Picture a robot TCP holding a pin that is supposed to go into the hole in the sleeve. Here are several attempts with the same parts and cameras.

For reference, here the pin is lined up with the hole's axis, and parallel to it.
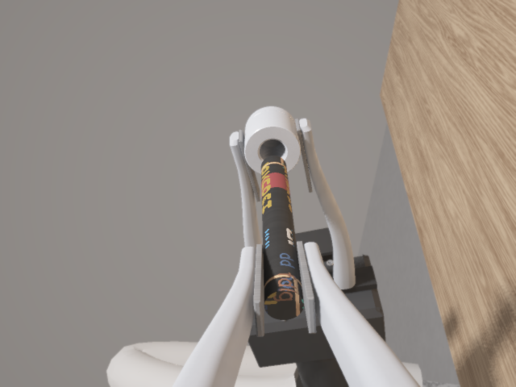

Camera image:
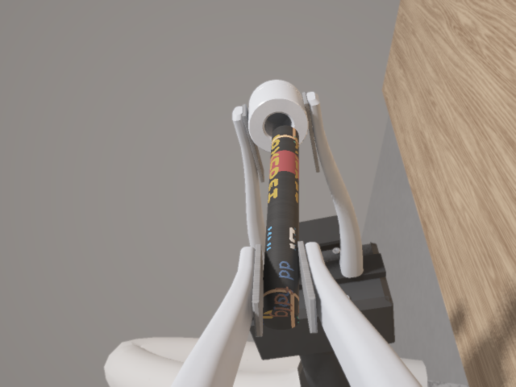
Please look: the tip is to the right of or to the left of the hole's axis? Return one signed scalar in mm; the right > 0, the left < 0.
2.4

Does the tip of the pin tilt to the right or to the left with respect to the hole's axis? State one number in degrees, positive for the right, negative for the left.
6
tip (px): (285, 136)
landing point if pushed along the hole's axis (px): (284, 126)
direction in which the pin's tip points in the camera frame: [0.06, -0.71, 0.71]

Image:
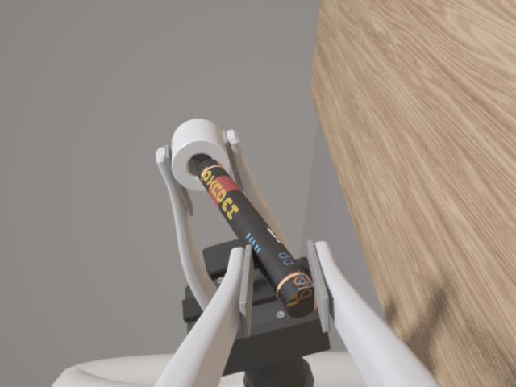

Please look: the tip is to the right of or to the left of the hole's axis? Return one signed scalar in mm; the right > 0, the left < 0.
3.3

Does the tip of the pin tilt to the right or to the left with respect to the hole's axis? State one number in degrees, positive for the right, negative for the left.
-15

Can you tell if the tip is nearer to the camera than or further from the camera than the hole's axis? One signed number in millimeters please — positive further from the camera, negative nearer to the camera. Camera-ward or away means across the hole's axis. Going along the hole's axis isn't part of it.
-4.1
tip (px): (209, 170)
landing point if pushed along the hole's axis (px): (207, 157)
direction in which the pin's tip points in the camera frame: [-0.40, -0.48, 0.78]

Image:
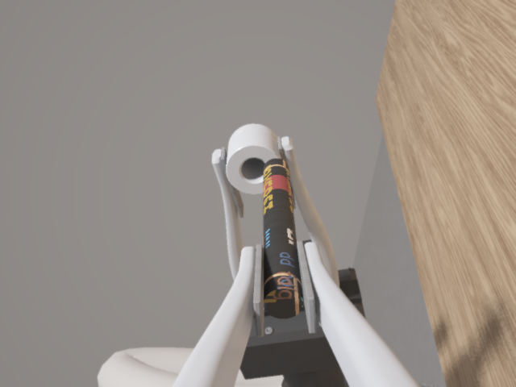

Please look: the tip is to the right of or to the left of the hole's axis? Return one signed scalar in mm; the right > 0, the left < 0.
9.8

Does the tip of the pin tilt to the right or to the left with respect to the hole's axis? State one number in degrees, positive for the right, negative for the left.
1

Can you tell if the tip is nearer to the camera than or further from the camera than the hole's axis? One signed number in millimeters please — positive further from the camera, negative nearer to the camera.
-5.8
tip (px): (276, 169)
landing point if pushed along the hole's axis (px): (275, 158)
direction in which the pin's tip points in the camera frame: [0.01, -0.48, 0.87]

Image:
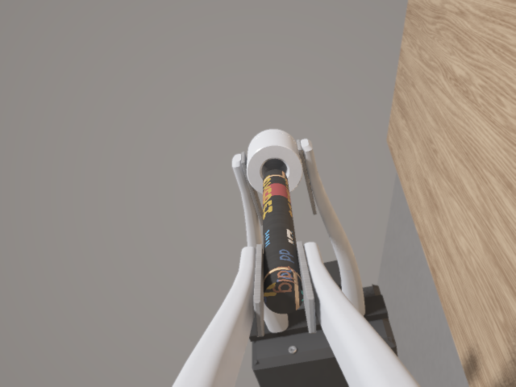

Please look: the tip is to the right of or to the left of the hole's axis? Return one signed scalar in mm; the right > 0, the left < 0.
0.0

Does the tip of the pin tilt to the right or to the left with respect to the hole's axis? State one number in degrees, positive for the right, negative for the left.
0

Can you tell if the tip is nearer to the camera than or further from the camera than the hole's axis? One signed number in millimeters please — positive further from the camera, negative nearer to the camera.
0.0
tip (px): (275, 181)
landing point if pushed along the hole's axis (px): (274, 171)
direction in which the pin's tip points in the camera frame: [0.01, -0.40, 0.91]

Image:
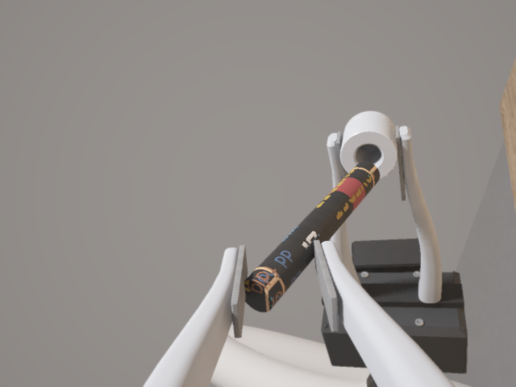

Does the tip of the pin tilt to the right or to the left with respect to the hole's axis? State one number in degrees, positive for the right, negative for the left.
20

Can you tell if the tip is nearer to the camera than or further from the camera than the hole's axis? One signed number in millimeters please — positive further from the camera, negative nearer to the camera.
-4.9
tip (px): (367, 173)
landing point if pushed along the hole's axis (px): (369, 147)
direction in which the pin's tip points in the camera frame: [0.54, -0.44, 0.72]

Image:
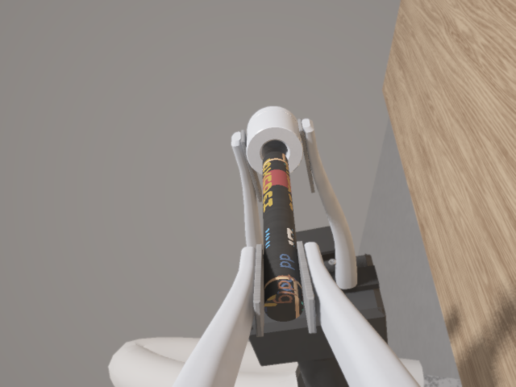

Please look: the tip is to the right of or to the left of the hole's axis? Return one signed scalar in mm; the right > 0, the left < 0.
-0.1

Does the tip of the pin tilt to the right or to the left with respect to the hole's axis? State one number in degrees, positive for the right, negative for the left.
0

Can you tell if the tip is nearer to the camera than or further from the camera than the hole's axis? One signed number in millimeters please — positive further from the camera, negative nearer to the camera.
-1.6
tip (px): (275, 162)
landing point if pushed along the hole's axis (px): (274, 149)
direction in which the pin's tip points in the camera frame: [0.00, -0.53, 0.85]
